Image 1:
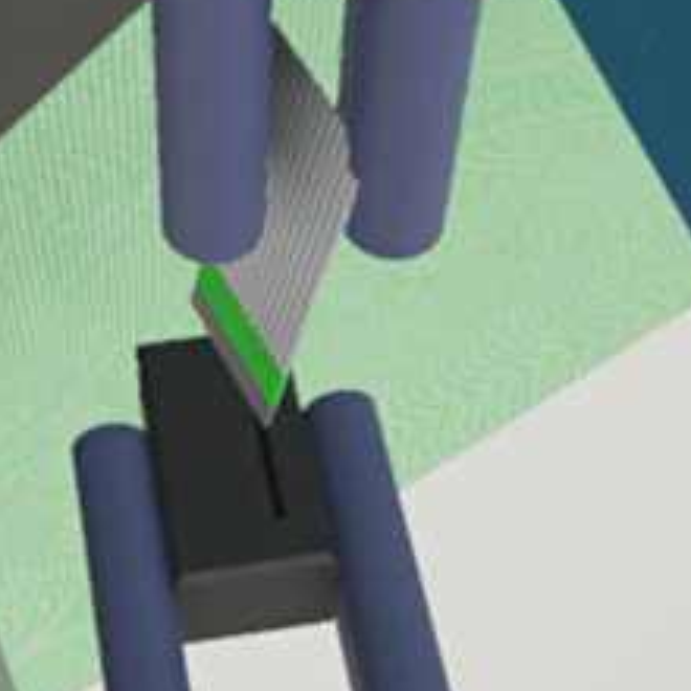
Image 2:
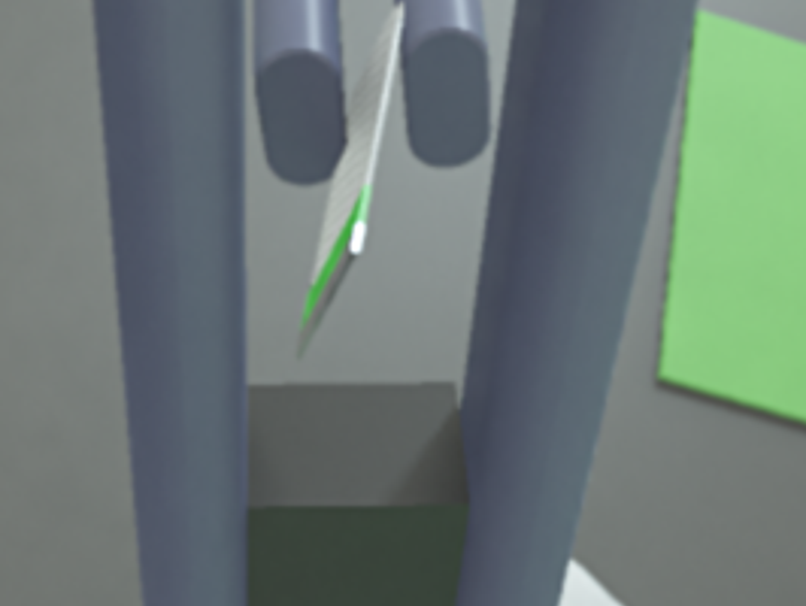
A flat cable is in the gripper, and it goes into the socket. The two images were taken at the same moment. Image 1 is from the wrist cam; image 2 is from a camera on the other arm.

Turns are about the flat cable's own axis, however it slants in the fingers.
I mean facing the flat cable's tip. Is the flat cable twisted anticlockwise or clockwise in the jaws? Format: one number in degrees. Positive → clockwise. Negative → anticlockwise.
27
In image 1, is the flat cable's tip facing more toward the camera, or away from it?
Away
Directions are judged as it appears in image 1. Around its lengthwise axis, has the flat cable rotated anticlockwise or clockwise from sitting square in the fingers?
Anticlockwise
